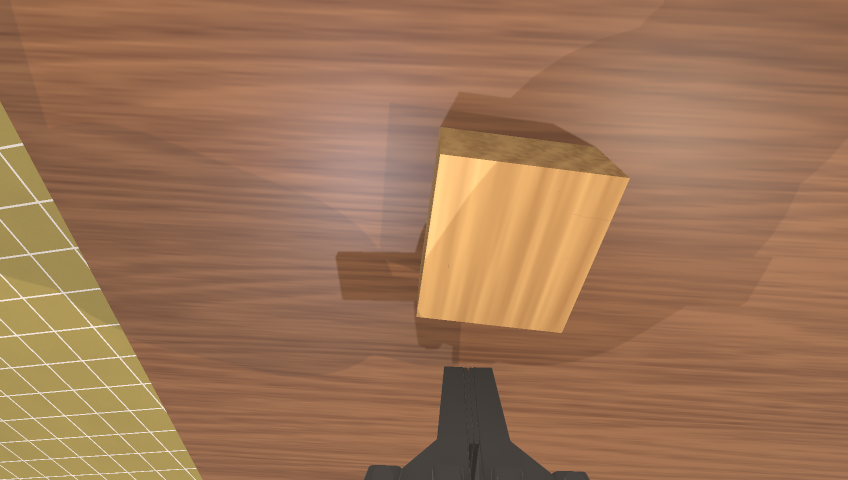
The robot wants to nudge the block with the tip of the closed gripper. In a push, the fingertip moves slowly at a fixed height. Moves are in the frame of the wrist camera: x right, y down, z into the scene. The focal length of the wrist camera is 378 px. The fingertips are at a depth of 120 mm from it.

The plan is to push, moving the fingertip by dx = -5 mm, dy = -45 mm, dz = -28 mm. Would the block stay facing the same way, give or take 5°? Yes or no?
No
